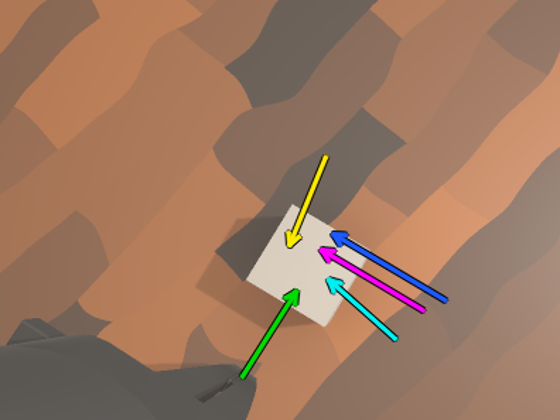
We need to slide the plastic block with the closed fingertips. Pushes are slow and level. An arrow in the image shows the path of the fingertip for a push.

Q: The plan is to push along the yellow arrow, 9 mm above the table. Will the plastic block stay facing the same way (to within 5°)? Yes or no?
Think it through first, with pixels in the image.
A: The push goes from (325, 156) to (289, 245).
In the image, it goes mostly down.
The center of mass is at (312, 266).
The push's line passes left of the center of mass.
Pushing down, left of the center of mass, turns it counterclockwise.
Answer: No
